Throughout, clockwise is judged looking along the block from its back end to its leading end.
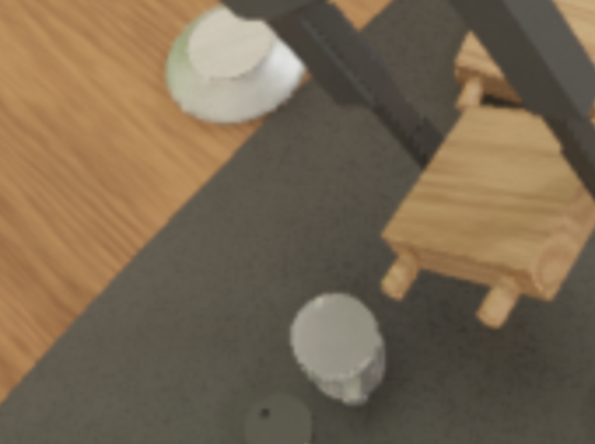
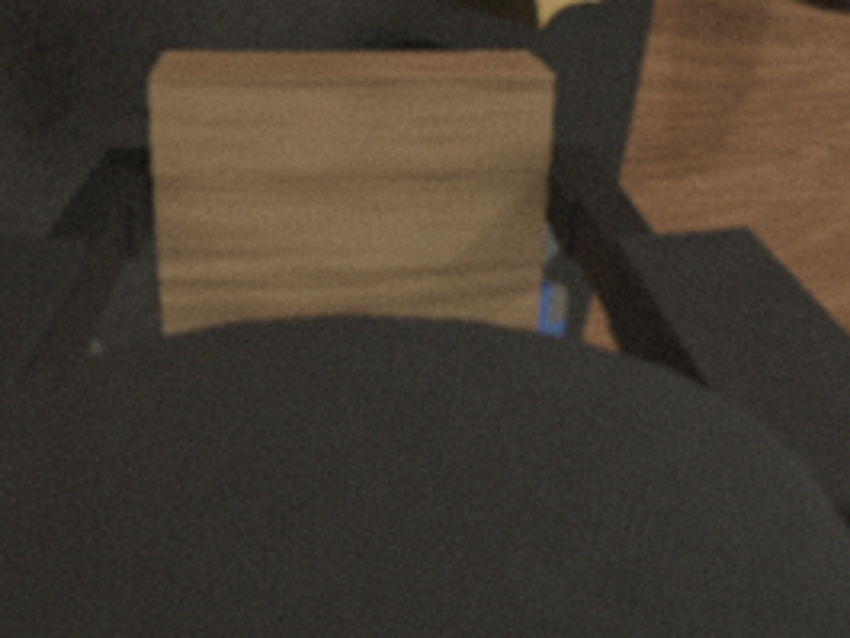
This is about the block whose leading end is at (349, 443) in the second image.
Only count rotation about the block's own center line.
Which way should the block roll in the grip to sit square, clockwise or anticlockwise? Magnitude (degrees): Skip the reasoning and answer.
Clockwise, 3 degrees

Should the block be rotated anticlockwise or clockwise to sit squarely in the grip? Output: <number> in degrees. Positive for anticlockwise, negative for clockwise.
-3
